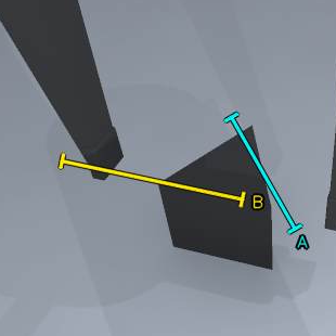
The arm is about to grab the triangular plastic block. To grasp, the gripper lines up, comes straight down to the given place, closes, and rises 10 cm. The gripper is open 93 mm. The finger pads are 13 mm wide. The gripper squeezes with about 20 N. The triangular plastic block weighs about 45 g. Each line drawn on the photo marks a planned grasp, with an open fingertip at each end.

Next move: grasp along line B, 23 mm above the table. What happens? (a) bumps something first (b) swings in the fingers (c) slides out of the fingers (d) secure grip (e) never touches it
a
